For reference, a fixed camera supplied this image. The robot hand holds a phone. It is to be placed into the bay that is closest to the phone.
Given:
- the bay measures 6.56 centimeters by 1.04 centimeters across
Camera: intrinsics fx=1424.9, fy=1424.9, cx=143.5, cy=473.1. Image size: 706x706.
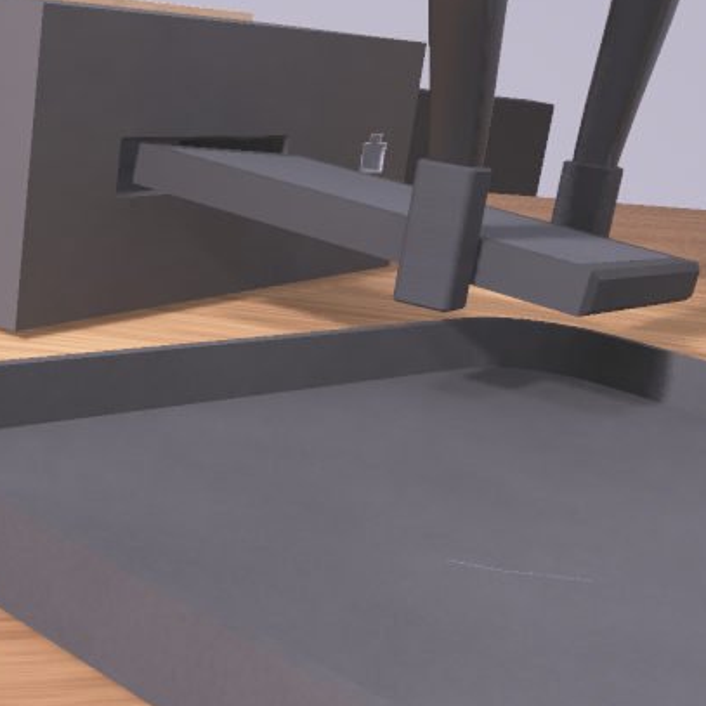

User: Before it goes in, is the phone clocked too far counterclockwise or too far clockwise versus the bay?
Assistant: clockwise

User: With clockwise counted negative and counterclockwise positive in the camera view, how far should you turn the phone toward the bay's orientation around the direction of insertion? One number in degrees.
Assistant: +3°

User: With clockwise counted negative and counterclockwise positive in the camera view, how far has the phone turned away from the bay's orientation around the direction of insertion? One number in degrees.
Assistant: -3°

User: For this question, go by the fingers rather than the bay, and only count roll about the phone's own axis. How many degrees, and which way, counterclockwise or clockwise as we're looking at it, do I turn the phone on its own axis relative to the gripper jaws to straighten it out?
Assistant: 2 degrees counterclockwise

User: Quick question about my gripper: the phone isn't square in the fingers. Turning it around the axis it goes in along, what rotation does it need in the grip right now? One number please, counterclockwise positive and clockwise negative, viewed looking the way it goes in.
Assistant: 2°

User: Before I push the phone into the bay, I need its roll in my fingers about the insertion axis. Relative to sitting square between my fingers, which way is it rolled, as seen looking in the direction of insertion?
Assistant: Clockwise

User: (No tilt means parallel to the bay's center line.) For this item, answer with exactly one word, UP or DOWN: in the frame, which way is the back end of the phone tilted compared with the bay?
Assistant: DOWN
